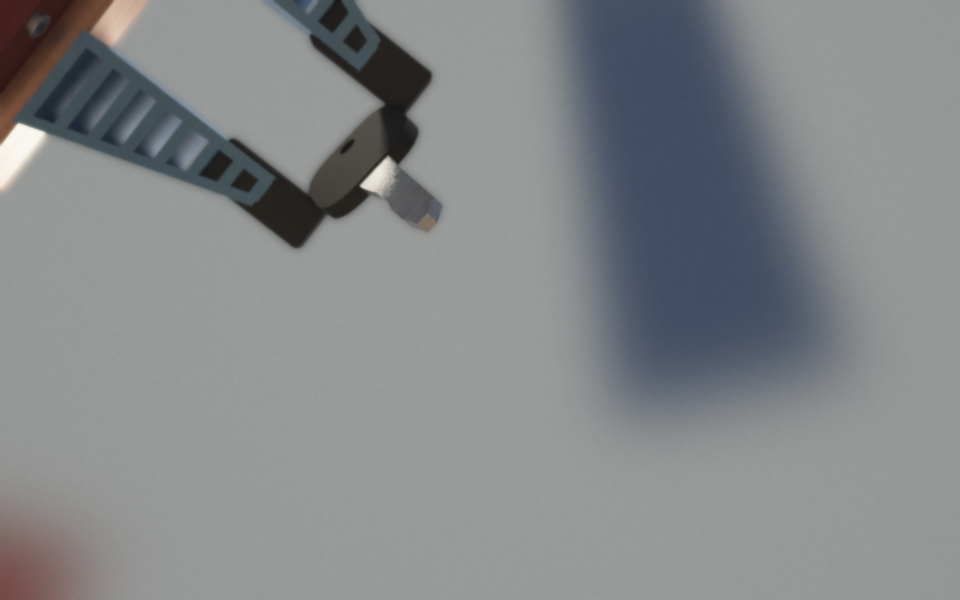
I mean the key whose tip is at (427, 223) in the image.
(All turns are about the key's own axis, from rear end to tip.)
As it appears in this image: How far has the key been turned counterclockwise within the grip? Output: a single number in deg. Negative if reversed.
-4.3
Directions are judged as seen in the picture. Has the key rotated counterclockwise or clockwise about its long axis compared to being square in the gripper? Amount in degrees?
Clockwise, 4.3 degrees
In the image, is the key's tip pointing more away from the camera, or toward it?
Toward
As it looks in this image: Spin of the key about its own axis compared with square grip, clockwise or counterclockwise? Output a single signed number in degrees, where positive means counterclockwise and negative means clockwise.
-4.3
